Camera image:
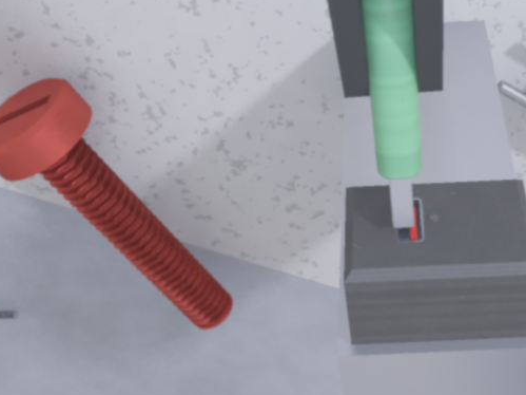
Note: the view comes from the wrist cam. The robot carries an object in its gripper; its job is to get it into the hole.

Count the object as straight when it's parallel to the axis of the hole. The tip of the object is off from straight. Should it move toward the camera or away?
away

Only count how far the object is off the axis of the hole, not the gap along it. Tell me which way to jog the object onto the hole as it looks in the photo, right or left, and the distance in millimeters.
Right, 1 millimeter

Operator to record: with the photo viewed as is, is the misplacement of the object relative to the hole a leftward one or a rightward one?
Leftward

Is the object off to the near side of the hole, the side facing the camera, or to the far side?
far

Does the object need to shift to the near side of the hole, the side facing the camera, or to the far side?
near

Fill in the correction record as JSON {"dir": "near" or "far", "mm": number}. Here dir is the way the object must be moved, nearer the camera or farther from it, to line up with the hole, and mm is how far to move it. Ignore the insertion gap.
{"dir": "near", "mm": 1}

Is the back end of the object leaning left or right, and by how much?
Left, 2°
